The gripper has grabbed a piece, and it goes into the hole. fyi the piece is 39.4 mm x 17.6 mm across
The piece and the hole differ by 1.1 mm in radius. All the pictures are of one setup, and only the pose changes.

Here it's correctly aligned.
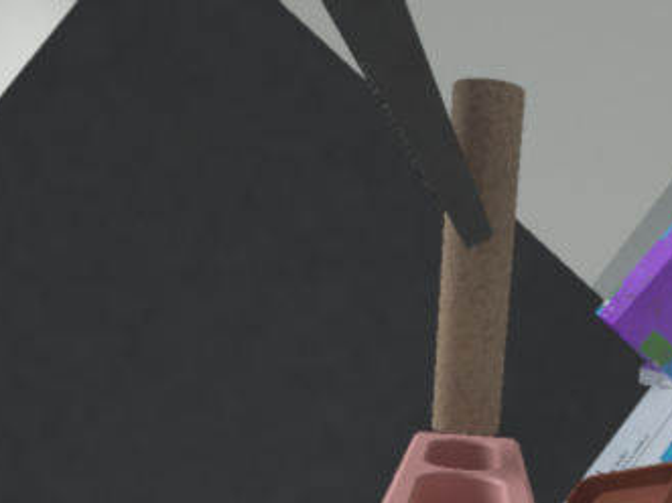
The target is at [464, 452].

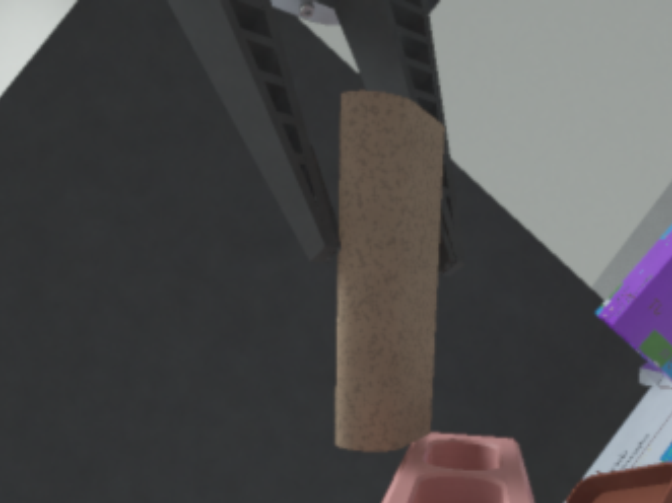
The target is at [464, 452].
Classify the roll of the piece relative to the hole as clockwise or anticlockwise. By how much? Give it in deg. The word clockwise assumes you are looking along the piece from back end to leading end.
15 degrees clockwise
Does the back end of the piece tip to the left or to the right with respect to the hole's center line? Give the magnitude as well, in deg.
1 degree left
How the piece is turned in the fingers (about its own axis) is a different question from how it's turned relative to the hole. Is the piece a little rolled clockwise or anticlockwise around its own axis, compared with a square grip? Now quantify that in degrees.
29 degrees anticlockwise
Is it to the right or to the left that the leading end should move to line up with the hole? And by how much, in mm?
22.1 mm right
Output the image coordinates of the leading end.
[385, 437]
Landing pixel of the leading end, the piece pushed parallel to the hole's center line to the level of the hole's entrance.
[385, 448]

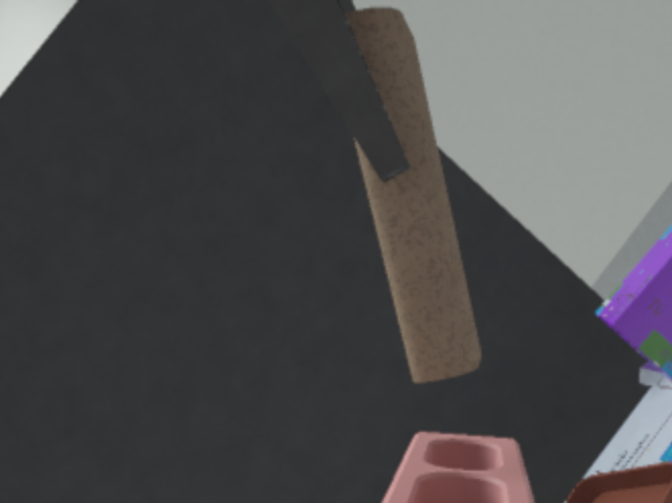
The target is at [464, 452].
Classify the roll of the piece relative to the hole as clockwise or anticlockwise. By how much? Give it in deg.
3 degrees clockwise
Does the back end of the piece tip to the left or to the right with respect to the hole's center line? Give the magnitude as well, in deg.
16 degrees left
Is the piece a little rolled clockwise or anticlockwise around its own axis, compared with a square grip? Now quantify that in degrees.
1 degree clockwise
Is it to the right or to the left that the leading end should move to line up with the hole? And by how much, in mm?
5.8 mm right
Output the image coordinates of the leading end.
[449, 367]
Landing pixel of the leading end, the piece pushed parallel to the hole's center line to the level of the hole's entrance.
[443, 450]

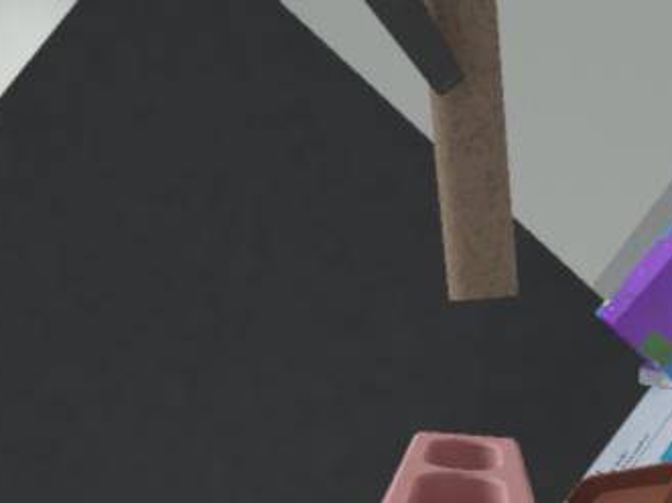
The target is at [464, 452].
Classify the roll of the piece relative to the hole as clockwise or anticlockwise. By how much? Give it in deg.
1 degree clockwise
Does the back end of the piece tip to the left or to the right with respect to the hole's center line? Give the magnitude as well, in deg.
9 degrees left
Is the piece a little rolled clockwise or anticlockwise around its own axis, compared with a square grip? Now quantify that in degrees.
9 degrees anticlockwise
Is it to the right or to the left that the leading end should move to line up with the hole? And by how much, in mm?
2.6 mm left
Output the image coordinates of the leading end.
[484, 295]
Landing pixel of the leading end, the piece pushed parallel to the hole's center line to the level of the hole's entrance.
[473, 453]

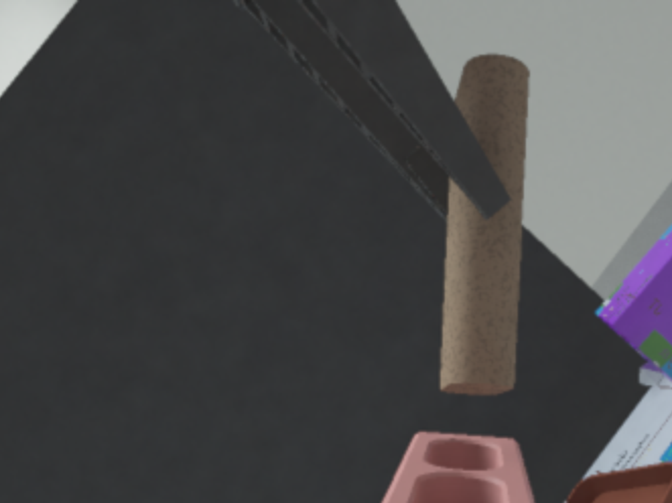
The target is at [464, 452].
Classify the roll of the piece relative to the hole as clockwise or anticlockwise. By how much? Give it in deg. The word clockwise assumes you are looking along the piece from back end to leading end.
8 degrees anticlockwise
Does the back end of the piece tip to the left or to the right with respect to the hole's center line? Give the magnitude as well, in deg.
1 degree left
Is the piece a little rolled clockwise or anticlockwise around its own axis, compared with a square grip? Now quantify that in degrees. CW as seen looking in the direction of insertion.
0 degrees
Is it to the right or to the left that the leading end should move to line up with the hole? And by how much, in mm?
1.9 mm left
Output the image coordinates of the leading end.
[475, 389]
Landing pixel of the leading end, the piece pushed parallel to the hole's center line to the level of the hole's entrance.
[470, 450]

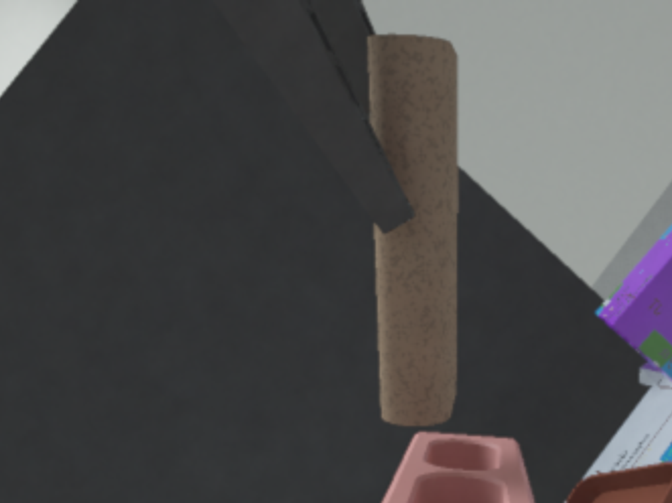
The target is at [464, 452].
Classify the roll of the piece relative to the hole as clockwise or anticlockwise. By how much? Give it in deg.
2 degrees clockwise
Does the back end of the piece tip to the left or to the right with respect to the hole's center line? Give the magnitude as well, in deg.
3 degrees left
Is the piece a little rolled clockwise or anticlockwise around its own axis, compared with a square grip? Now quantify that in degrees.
4 degrees anticlockwise
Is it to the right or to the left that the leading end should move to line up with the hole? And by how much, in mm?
12.8 mm right
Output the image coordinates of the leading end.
[420, 402]
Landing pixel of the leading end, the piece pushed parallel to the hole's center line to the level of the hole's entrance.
[418, 454]
